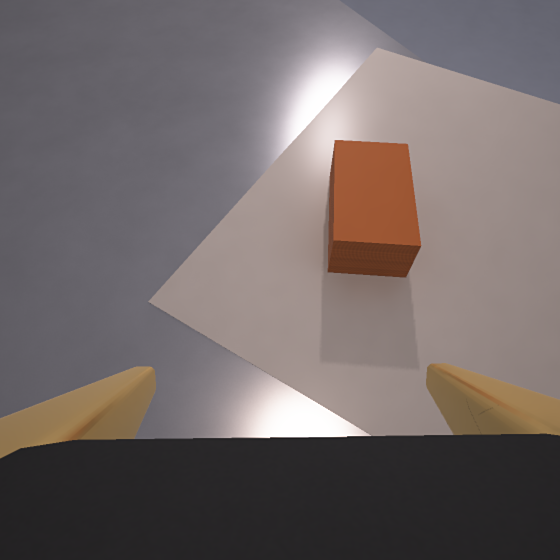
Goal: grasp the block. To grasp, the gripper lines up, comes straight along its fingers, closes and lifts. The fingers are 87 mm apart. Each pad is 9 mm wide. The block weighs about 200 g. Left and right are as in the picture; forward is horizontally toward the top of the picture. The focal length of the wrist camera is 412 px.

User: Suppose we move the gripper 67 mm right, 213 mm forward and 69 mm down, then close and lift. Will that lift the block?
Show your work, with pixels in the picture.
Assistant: Open fingertips: (316, 130) and (433, 130)
Their height above the table: 57 mm
Way in: clear.
Between the pads: nothing. They close 21 mm to the side of it.
Answer: No.

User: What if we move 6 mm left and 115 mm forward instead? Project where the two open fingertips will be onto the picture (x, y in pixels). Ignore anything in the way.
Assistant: (182, 140) and (367, 139)

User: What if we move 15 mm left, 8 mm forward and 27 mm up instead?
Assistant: (80, 317) and (395, 314)

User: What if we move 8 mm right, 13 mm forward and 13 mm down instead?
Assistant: (191, 354) and (430, 351)

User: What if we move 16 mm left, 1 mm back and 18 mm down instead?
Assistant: (122, 400) and (366, 397)
